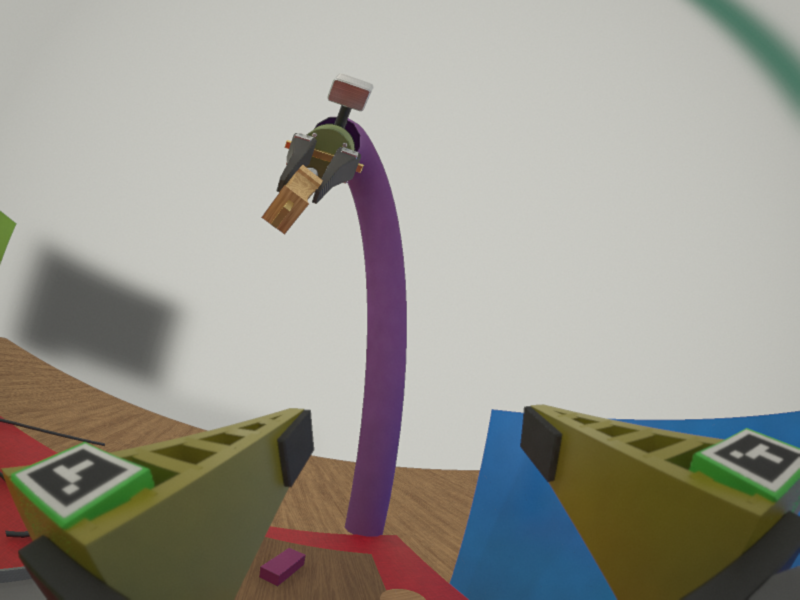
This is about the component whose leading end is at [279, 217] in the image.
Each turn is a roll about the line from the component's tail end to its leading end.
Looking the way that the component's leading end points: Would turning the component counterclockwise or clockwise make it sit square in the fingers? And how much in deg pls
clockwise, 21°
